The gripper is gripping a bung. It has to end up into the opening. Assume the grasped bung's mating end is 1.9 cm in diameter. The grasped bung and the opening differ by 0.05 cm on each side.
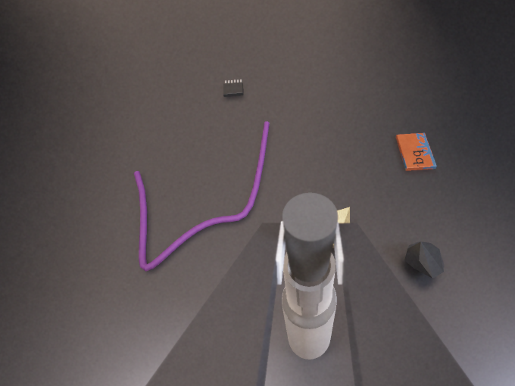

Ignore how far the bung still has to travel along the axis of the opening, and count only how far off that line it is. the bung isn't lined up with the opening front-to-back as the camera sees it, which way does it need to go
back, away from the camera
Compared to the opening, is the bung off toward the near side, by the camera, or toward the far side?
Toward the near side, 3.2 mm.
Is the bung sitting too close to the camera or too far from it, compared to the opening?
Too close
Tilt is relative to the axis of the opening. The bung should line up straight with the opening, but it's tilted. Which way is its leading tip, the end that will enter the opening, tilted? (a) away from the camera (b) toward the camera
b
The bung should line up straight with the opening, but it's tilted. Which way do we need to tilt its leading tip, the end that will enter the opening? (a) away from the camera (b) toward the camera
a
